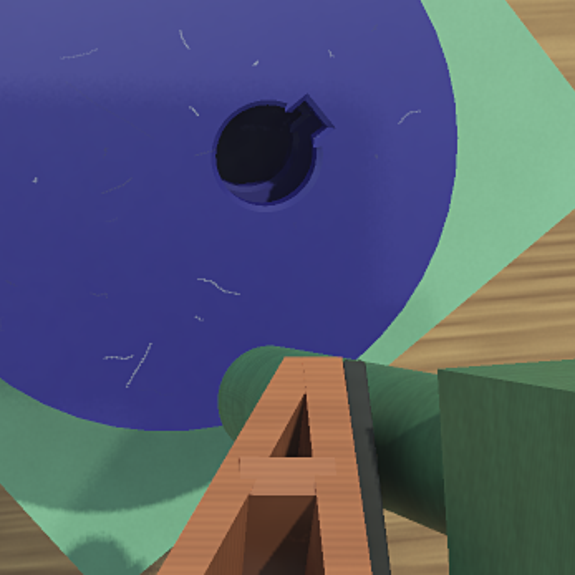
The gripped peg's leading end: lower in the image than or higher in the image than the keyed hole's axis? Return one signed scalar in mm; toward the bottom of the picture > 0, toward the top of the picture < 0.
23.4

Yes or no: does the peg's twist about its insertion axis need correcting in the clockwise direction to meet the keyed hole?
No

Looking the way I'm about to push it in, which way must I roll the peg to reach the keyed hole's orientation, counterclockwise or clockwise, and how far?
Counterclockwise, 39°.

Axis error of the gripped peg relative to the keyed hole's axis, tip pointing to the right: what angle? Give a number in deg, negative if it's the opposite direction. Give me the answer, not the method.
-9

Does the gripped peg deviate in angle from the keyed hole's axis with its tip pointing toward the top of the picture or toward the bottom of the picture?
down

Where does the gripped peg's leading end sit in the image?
[269, 400]

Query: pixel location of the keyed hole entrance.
[267, 156]

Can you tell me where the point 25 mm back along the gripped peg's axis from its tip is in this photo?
[353, 425]

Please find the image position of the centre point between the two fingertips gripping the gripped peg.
[464, 416]

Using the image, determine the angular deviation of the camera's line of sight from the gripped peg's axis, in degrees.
20 deg

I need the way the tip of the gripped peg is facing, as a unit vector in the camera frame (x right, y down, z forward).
[-0.26, 0.10, 0.96]

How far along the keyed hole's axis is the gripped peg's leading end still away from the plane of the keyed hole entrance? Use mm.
Unclear when looking along the axis: about 21 to 41 mm. A side view would help.

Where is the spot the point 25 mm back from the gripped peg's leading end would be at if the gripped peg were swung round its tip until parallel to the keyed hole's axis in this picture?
[316, 482]

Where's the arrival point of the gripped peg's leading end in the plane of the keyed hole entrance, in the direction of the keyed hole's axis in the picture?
[224, 320]
